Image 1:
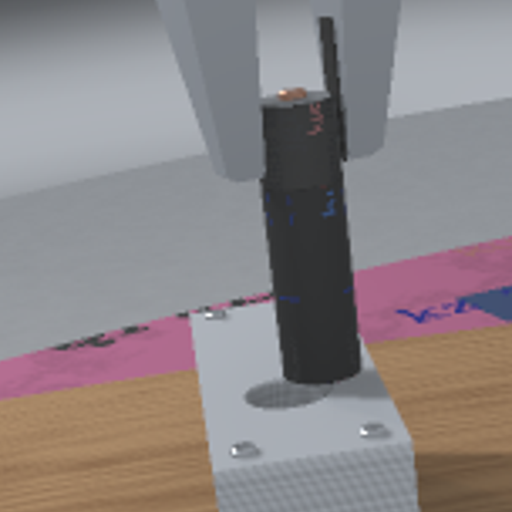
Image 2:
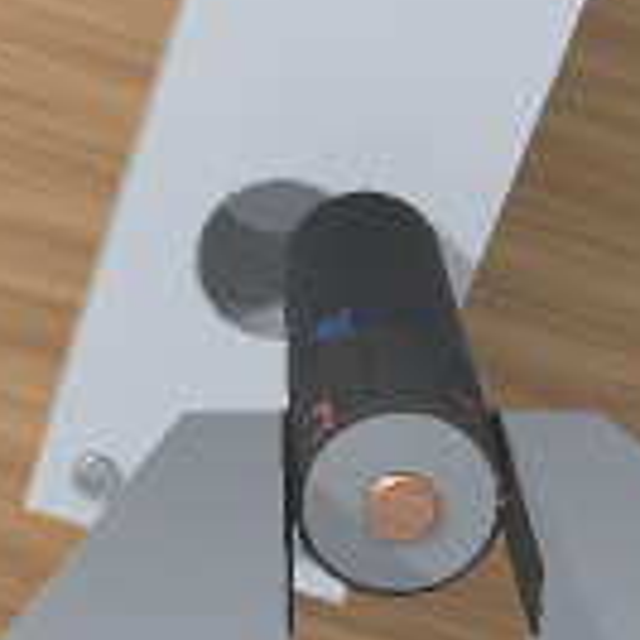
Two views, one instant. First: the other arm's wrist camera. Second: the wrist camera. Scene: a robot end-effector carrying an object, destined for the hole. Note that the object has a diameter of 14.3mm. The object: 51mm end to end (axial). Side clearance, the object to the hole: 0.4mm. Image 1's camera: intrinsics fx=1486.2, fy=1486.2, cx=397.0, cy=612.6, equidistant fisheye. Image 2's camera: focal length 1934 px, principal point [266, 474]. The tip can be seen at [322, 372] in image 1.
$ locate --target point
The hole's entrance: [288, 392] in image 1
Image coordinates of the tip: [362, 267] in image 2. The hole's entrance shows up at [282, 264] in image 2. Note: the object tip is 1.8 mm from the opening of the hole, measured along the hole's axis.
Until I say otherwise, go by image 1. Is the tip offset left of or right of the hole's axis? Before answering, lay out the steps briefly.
Tip at [322, 372], hole at [288, 392]
Gap along the axis ≈ 1.8 mm
Pushed straight in, it lands at [324, 381]
Its miss has a component of 36.4 px right
Scale that way ≈ 5.6 px/mm
Offset = 36.4 / 5.6 = 6.5 mm
So: right
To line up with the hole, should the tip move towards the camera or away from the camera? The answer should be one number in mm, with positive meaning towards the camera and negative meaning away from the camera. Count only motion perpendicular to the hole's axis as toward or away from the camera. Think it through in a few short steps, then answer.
Image 1: tip at [322, 372], hole at [288, 392]
Image 2: tip at [362, 267], hole at [282, 264]
Let g be the gap along the axis, d the offset away from image 1's camera, and s the offset to the right in image 1
s ≈ 6.5 mm
In image 1 it looks 2.8 mm out along the axis: 0.94 g + 0.34 d = 2.8
In image 2 it looks 0.4 mm out along the axis: 0.31 g - 0.86 d + 0.4 s = 0.4
Solving: g = 1.8 mm, d = 3.2 mm
So: 3.2
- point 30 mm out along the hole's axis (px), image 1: [268, 229]
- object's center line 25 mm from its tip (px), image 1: [308, 238]
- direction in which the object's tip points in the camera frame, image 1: [0.08, 0.87, 0.49]
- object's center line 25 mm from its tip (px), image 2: [378, 367]
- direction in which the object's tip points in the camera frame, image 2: [0.00, -0.41, 0.91]
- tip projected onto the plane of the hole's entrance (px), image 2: [362, 260]
